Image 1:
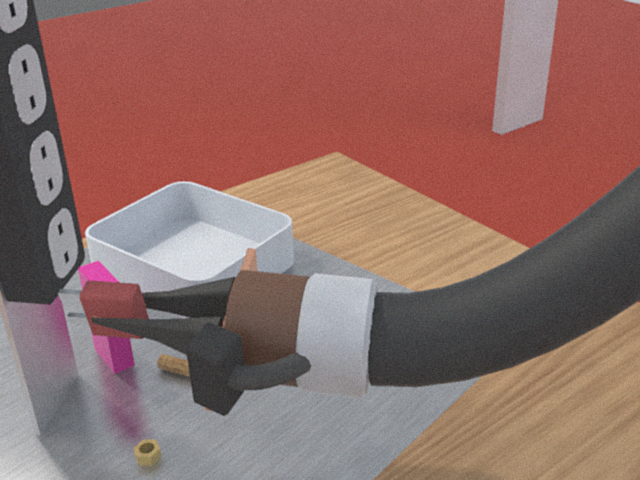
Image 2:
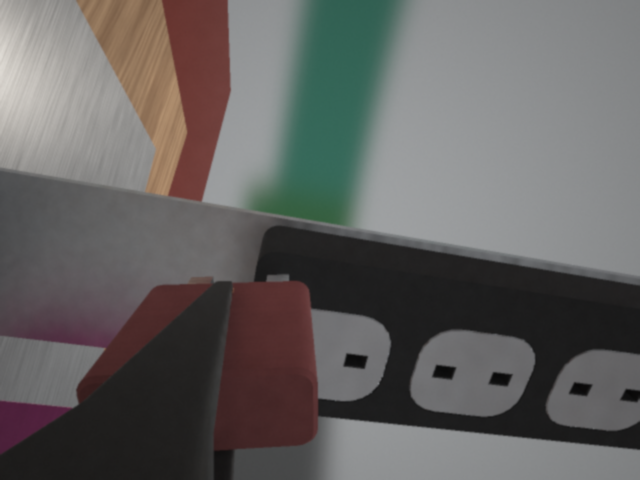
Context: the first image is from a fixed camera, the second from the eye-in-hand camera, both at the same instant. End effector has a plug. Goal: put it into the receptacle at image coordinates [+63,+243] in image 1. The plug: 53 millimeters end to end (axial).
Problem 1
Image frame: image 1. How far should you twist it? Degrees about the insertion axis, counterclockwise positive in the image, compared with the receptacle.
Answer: -11
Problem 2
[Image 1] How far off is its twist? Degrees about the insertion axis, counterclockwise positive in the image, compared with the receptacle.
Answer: +11
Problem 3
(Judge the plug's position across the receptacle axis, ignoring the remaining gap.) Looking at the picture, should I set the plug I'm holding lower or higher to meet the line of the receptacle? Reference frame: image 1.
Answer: higher
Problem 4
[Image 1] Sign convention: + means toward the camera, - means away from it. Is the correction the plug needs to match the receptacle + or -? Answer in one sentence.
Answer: The correction is -.
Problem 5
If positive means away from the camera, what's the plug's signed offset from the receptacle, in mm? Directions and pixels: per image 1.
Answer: -4.5 mm
